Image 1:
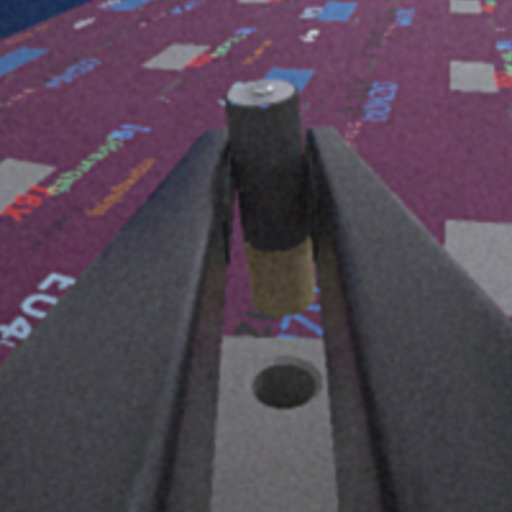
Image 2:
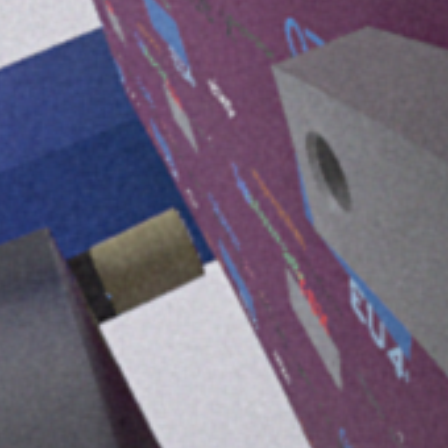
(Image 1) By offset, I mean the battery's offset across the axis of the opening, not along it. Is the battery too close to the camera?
Yes.
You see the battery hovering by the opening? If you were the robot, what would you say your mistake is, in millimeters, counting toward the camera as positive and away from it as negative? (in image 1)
+2.1 mm
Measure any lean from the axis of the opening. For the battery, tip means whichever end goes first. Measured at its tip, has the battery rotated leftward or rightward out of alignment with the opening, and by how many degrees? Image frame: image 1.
Rightward, 4.7°
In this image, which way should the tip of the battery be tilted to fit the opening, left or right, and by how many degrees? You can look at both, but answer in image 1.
Left, 4.7 degrees
